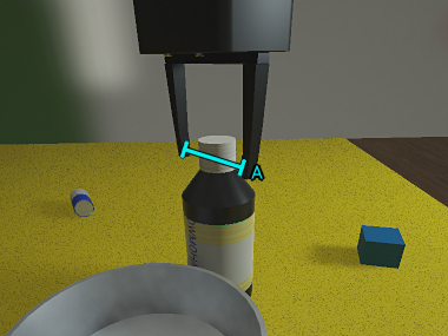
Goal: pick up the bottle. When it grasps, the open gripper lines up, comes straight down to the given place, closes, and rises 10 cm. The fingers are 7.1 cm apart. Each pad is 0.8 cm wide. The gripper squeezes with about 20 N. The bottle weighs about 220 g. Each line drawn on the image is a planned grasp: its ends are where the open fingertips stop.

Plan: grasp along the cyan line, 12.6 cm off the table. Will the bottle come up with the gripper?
Yes
